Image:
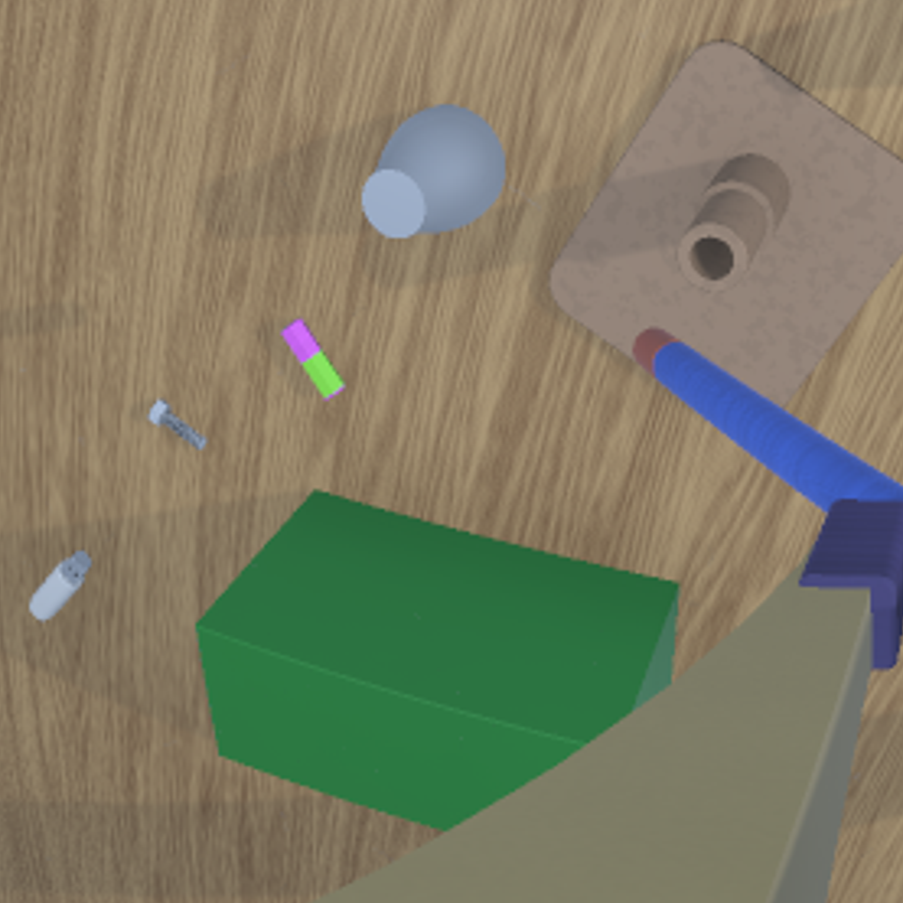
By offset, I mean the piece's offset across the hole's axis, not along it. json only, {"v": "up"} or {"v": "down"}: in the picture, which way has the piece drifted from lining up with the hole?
{"v": "up"}

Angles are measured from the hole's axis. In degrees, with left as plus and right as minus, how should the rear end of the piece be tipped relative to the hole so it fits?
+31°

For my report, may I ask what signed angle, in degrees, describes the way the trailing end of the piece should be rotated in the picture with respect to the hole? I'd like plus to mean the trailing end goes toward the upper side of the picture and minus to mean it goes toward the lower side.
-9°

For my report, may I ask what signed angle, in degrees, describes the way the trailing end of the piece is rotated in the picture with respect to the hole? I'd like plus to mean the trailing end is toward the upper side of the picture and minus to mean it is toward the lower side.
+9°

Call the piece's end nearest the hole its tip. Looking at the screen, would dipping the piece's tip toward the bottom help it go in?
No
